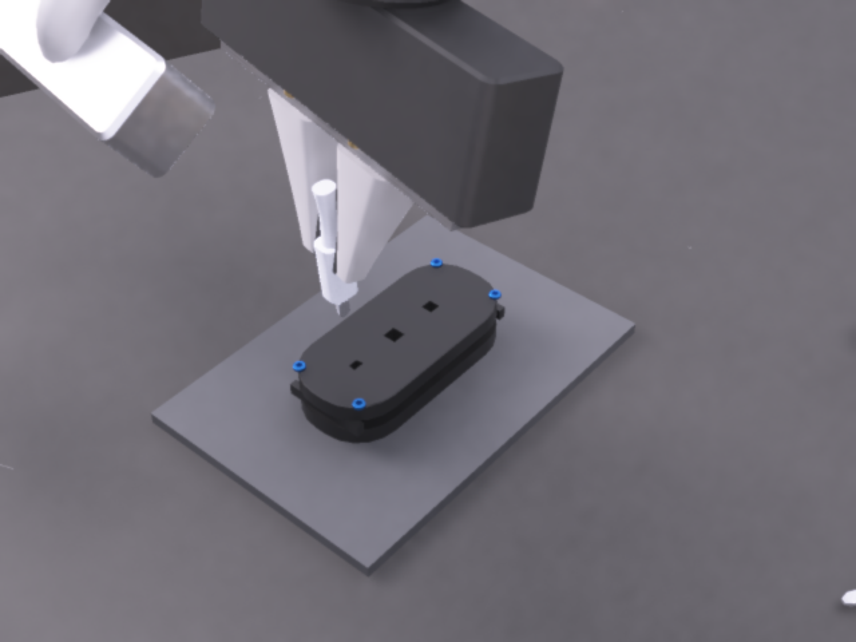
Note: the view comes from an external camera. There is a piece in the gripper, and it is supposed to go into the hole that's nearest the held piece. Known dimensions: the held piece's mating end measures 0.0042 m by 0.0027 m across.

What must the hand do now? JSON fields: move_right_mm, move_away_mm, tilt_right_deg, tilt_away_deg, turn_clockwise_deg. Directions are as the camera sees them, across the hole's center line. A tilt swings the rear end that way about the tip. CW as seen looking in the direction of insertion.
{"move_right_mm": 2.8, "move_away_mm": -2.7, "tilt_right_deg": 3, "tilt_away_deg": 3, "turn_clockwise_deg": -8}
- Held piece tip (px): (343, 315)
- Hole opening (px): (355, 364)
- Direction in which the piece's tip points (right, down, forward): [0.06, 0.69, 0.72]
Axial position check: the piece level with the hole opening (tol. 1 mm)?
No
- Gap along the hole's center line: 21 mm
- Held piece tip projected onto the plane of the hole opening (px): (347, 359)
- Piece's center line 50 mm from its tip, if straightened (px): (335, 195)
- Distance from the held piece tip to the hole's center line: 4 mm
